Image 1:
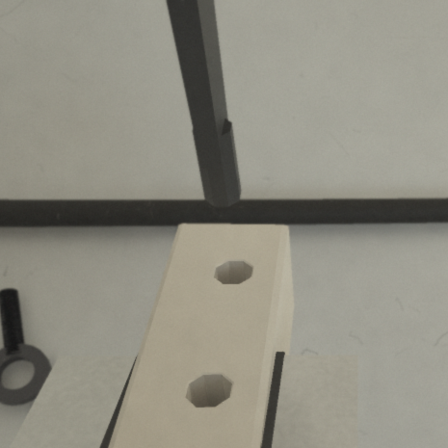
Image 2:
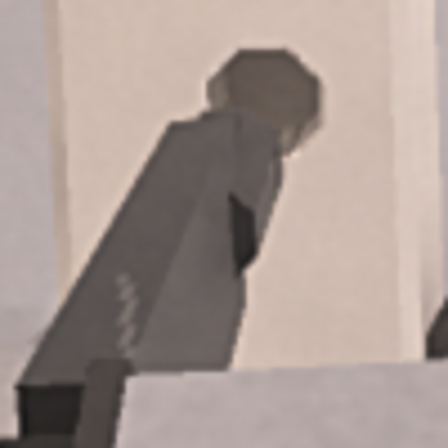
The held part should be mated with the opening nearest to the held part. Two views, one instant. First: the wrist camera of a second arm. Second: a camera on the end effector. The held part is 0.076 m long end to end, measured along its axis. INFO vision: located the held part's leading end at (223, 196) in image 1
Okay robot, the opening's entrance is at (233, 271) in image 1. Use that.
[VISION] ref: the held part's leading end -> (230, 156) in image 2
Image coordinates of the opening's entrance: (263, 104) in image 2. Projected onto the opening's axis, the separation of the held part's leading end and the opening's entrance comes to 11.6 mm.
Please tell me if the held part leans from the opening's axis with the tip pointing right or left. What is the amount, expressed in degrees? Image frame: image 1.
1.1 deg right
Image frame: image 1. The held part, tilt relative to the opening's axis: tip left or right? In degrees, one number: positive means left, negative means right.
-1.1
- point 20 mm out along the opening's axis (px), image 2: (202, 209)
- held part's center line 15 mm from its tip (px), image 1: (205, 85)
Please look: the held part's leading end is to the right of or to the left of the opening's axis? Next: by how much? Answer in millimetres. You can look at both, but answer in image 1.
0.0 mm
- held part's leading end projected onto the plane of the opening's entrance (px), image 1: (233, 270)
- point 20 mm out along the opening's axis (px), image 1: (214, 134)
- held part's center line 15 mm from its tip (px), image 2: (180, 285)
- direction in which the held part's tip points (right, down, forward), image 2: [-0.10, -0.24, 0.97]
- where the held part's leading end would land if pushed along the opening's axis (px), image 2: (263, 100)
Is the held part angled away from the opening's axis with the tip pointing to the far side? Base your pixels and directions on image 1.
yes
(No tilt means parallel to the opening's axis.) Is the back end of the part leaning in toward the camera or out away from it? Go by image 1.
toward
